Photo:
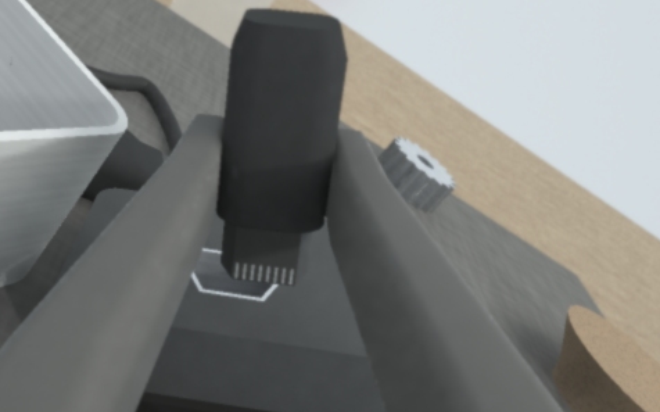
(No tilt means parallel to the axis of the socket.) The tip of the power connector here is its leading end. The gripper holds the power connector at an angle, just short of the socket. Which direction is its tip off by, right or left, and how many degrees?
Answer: Right, 3 degrees
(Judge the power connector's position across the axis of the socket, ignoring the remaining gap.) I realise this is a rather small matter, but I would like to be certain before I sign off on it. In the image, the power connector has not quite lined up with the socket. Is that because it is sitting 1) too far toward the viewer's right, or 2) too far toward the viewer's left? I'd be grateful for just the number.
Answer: 1
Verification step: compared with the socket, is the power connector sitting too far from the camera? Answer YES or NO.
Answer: NO
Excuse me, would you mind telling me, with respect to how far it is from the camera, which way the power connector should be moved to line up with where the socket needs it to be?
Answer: Farther from the camera
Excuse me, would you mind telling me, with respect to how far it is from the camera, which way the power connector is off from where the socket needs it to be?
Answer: Too near the camera
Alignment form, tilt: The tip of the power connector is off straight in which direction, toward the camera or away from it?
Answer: The tip is off straight by 4° toward the camera.
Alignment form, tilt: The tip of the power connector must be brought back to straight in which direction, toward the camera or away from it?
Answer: The tip must be brought back 4° away from the camera.
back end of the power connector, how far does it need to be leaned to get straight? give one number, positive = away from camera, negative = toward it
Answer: -4°
